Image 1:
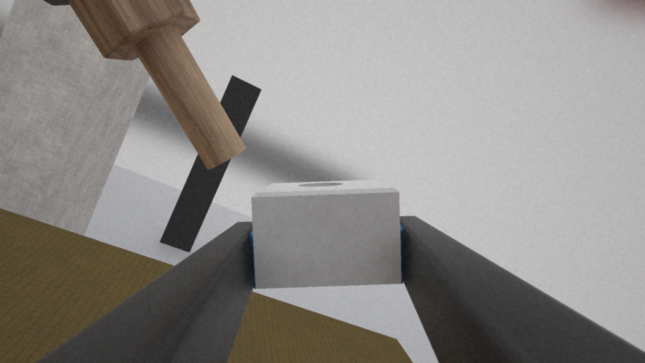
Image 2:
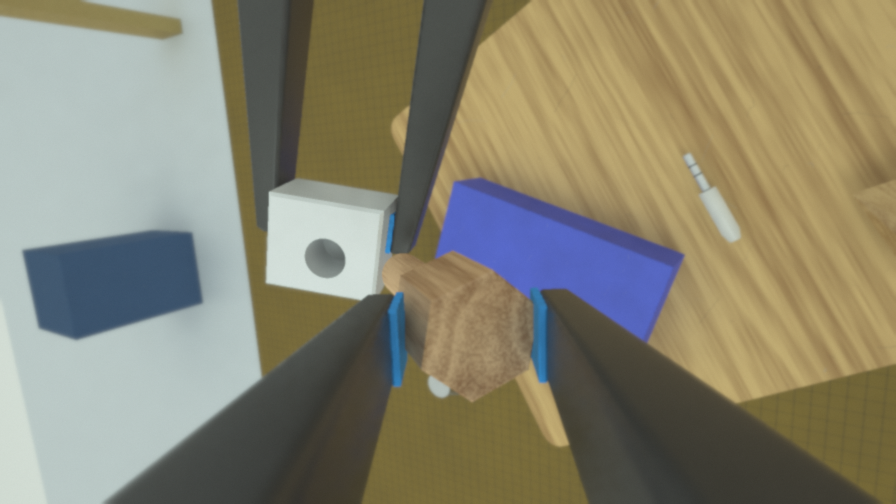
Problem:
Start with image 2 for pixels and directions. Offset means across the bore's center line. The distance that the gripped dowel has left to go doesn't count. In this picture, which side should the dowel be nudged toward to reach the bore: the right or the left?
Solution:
It should be nudged toward the left.

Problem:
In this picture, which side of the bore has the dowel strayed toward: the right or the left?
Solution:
It has strayed toward the right.

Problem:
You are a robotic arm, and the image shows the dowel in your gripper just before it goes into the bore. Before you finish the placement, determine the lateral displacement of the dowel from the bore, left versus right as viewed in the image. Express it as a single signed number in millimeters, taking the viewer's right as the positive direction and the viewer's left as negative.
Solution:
+29.5 mm

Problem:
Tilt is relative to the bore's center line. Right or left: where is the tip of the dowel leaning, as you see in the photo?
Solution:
left

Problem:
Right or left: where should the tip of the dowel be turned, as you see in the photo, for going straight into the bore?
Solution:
right

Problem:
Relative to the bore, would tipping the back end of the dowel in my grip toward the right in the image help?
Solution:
No

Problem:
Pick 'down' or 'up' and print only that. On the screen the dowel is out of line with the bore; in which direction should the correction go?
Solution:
up

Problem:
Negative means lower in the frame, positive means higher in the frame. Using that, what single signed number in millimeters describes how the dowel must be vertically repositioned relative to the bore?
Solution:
+0.9 mm

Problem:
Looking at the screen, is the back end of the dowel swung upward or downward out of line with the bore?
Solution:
upward

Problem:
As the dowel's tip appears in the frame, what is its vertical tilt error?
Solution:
Tip tilted down
